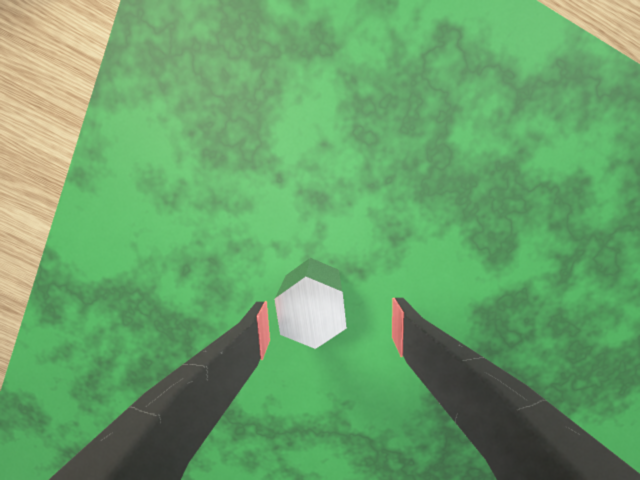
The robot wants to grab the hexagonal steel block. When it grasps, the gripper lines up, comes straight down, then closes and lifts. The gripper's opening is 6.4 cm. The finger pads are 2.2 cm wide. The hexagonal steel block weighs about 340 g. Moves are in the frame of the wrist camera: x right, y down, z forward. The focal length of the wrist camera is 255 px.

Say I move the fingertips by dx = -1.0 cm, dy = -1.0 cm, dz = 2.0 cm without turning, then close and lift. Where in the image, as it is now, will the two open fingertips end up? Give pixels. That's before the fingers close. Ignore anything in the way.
[258, 294] and [365, 291]

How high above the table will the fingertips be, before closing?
2.2 cm

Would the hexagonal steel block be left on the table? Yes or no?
No
